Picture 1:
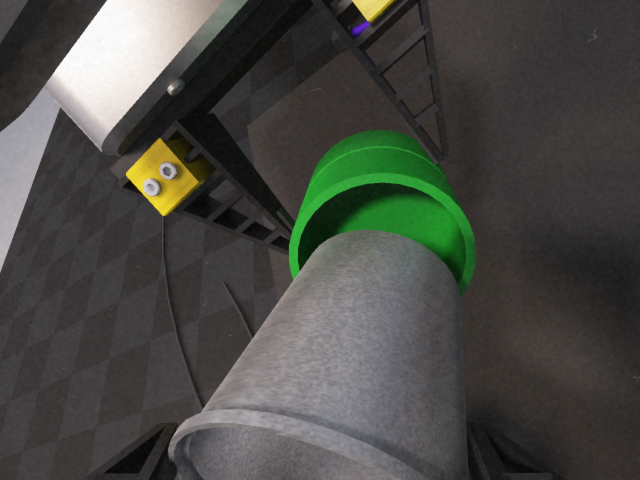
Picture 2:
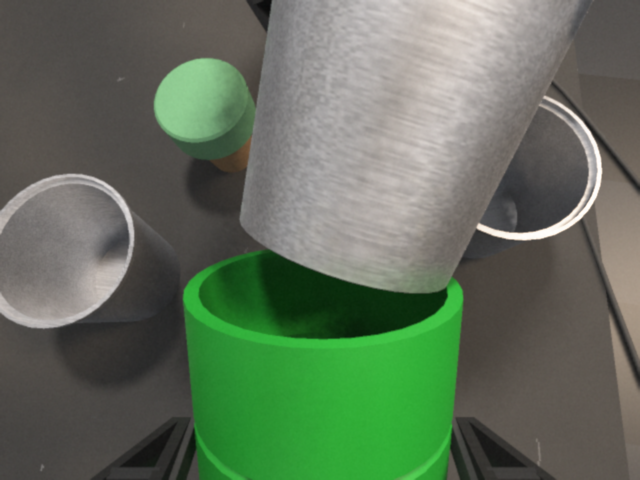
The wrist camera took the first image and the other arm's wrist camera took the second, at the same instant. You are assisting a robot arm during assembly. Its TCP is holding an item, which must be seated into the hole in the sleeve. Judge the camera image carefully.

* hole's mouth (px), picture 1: (380,261)
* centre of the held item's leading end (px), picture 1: (379,293)
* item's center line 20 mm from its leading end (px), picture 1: (359,358)
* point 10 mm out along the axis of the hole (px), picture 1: (381,283)
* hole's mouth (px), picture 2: (323,281)
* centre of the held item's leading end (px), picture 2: (344,243)
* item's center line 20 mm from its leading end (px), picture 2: (379,134)
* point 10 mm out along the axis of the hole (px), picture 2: (323,224)
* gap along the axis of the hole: 5.5 mm
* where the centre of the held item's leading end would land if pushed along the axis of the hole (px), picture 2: (344,273)
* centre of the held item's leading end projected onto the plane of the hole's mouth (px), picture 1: (378,280)
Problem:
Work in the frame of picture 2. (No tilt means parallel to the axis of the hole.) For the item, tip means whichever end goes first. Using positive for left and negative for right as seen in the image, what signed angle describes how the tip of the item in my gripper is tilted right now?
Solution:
16°
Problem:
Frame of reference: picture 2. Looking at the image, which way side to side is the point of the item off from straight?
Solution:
Left
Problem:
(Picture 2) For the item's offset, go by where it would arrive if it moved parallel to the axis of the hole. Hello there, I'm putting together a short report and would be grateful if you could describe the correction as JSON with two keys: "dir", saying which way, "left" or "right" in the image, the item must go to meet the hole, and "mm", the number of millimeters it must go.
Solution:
{"dir": "left", "mm": 3.7}
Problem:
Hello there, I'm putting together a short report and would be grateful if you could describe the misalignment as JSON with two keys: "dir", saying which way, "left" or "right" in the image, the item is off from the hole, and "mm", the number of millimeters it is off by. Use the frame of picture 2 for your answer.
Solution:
{"dir": "right", "mm": 3.7}
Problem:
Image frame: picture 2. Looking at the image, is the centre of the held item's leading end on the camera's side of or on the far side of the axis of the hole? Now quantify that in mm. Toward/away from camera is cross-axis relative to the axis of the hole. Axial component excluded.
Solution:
4.3 mm to the far side
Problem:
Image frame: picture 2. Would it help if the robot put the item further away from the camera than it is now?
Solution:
No
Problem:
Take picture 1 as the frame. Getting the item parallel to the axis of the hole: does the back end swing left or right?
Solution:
right
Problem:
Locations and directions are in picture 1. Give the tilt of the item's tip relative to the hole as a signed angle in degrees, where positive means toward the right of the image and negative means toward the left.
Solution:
+13°
